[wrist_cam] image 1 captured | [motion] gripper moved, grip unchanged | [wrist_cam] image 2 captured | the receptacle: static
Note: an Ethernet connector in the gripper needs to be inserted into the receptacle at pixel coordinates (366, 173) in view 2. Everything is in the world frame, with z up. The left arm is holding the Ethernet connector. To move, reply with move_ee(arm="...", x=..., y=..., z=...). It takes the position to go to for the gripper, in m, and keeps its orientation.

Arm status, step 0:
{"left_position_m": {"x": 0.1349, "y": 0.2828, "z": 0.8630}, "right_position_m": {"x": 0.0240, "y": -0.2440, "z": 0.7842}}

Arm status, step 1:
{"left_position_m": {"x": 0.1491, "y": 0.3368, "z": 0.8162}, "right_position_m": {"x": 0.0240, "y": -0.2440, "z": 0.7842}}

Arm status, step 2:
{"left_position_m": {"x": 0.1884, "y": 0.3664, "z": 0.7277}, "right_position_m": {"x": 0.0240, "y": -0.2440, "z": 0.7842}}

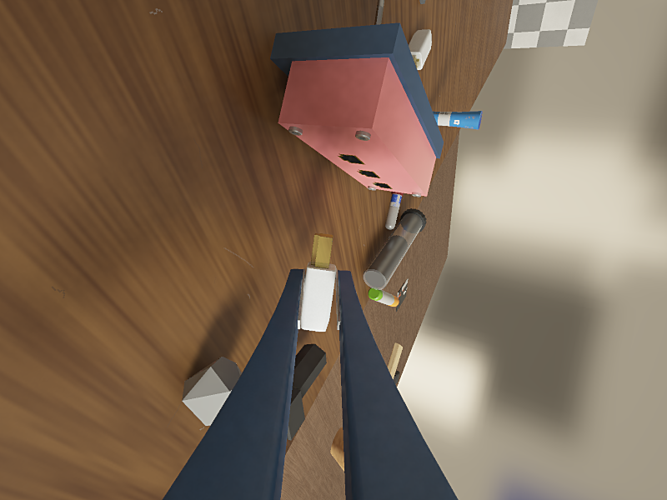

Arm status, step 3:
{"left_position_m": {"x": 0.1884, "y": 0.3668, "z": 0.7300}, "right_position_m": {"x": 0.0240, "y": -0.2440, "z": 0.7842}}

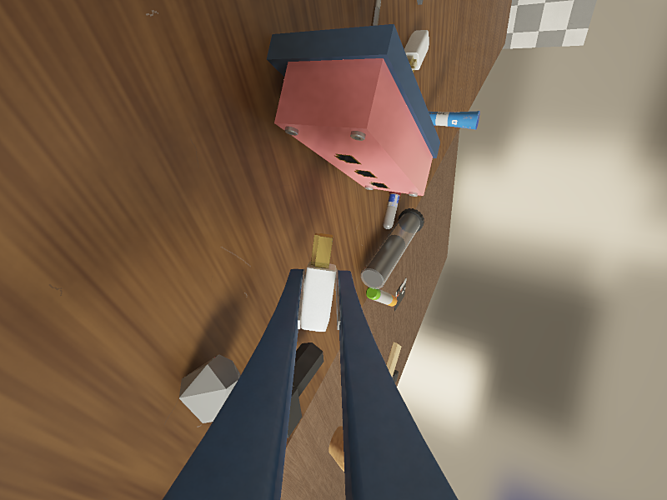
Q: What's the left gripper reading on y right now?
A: 0.3668

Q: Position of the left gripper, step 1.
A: {"x": 0.1491, "y": 0.3368, "z": 0.8162}
